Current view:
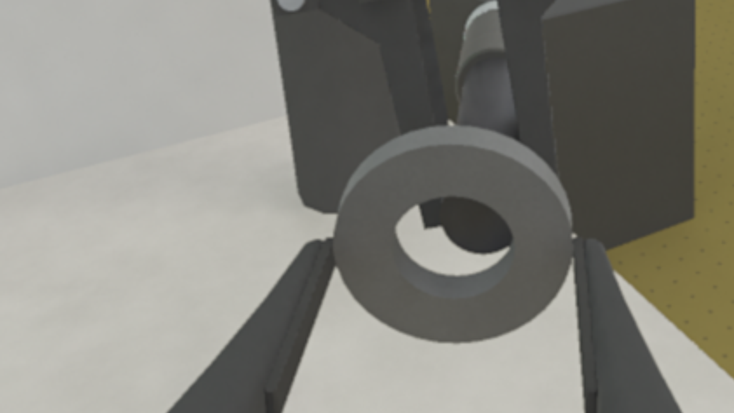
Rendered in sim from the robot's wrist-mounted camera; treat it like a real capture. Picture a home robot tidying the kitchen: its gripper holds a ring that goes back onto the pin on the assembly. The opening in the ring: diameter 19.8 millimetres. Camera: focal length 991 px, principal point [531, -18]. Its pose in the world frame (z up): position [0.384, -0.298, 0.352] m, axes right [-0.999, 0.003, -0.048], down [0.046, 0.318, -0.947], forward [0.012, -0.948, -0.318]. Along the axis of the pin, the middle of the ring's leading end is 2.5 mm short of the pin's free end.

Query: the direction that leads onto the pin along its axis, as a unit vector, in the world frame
[0.00, -1.00, -0.07]
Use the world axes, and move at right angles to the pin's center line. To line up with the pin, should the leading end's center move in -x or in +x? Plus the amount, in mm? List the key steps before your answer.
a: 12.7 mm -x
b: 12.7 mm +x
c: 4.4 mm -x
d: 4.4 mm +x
Move right ≈ 4.3 mm, along [-0.98, 0.01, -0.18]
Move away from the camera ≈ -1.0 mm, along [0.18, 0.07, -0.98]
x: 4.3 × -0.98 + -1.0 × 0.18 = -4.4 mm
Answer: c
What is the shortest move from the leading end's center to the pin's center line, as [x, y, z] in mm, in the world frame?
[-4.4, 0.0, 0.3]
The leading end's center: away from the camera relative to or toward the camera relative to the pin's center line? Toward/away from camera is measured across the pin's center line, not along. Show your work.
Leading end at [455, 226], pin at [482, 216]
Gap along the axis ≈ 2.5 mm
Pushed straight on, it lands at [456, 218]
Its miss has a component of 5.6 px away from the camera
Scale that way ≈ 5.38 px/mm
Offset = 5.6 / 5.38 = 1.0 mm
Answer: away
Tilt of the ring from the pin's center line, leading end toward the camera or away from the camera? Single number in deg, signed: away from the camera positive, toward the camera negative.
-7
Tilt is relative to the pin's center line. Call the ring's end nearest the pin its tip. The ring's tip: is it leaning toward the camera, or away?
toward
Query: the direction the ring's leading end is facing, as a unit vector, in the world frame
[0.01, -1.00, 0.05]
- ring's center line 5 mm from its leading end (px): [453, 244]
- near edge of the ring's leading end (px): [468, 125]
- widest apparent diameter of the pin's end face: 86 px
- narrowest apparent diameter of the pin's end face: 78 px
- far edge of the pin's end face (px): [477, 254]
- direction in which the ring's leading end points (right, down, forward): [-0.01, -0.37, 0.93]
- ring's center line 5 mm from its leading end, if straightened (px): [453, 241]
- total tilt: 7 deg
